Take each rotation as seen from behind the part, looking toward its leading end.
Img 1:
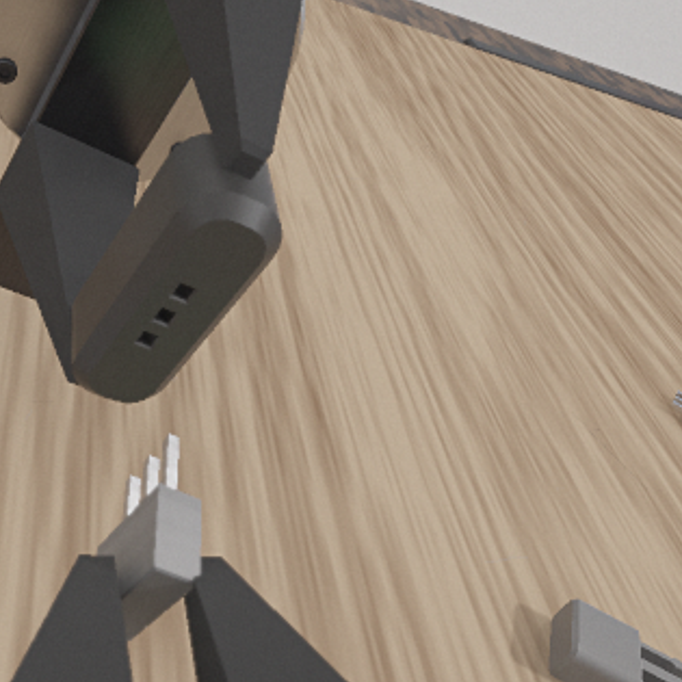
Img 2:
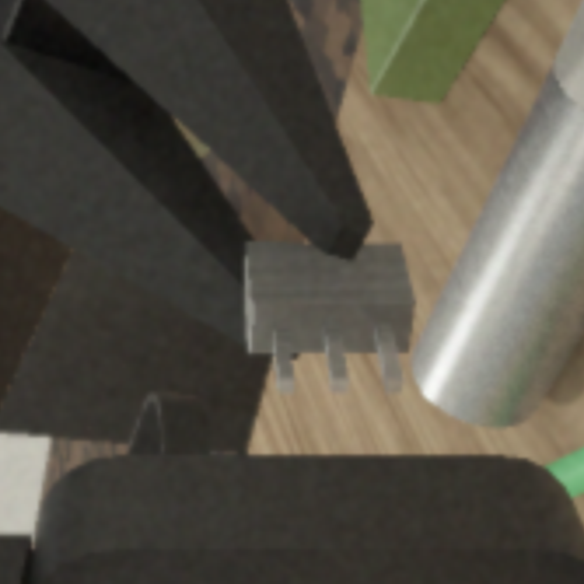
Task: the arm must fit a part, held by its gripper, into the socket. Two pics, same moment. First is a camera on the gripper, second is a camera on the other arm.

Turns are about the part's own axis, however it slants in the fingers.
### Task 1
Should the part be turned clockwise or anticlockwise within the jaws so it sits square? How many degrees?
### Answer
Anticlockwise, 25°
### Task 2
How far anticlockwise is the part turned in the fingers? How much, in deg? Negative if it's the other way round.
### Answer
-25
